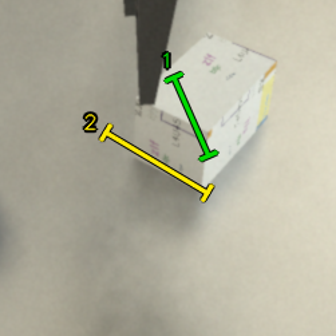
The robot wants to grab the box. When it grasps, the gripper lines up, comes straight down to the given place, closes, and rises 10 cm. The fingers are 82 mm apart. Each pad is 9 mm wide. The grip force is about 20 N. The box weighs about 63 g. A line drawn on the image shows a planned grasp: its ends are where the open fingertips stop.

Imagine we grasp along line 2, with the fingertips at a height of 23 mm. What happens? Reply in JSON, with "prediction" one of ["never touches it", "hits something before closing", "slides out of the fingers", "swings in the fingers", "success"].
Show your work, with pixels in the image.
Open fingertips: [105, 132] and [207, 192]
Way in: clear.
Between the pads: nothing. They close 8 mm to the side of it.
Answer: {"prediction": "never touches it"}
